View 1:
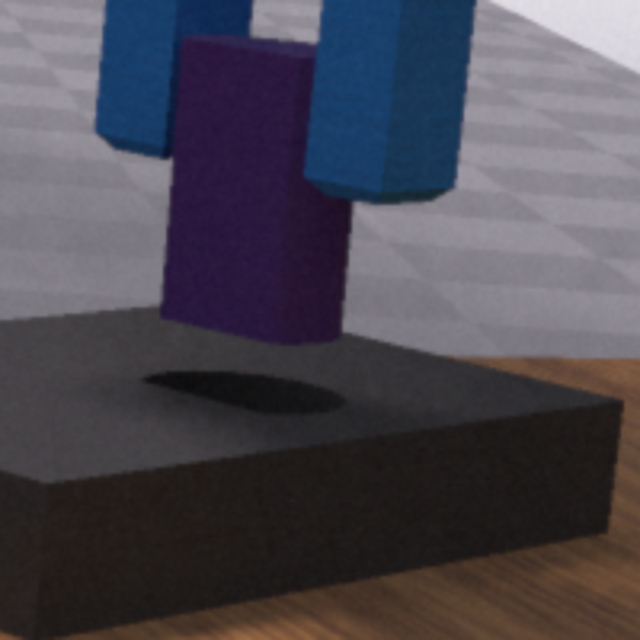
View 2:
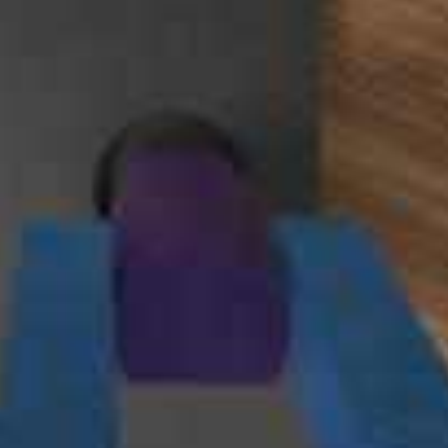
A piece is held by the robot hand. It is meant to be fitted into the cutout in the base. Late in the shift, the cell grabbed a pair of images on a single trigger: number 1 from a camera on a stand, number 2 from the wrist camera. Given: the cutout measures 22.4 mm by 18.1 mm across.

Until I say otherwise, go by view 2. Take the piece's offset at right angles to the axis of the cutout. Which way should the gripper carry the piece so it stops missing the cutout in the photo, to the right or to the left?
It should carry it to the left.
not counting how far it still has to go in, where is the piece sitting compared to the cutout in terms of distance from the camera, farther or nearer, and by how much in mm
farther, 1.2 mm
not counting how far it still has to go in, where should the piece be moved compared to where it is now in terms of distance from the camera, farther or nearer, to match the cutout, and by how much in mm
nearer, 1.2 mm
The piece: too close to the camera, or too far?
Too far
